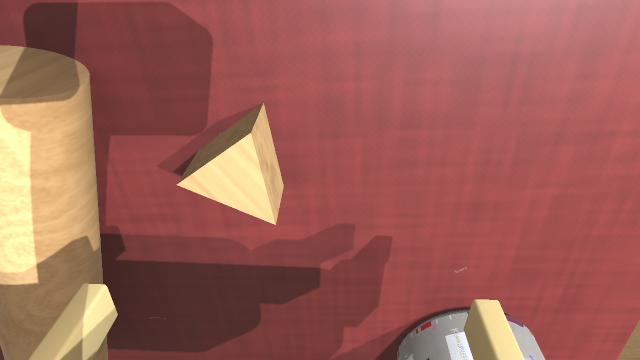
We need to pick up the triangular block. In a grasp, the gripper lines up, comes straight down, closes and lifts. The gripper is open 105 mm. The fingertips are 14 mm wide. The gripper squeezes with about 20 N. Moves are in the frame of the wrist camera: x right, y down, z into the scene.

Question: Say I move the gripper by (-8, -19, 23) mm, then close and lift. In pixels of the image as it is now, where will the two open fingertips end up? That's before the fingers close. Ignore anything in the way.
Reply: (125, 225) and (420, 236)

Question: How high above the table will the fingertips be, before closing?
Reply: 31 mm

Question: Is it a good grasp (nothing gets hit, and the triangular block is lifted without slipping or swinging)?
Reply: No.

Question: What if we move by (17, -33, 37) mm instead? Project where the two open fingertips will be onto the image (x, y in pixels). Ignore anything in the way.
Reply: (207, 185) and (476, 195)

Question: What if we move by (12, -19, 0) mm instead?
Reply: (153, 235) and (507, 248)

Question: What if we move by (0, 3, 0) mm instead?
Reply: (114, 308) and (466, 323)

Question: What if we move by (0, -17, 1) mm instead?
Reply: (116, 239) and (465, 252)

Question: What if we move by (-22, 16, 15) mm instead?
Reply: (72, 330) and (384, 344)

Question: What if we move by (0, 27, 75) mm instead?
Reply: (194, 307) and (409, 316)
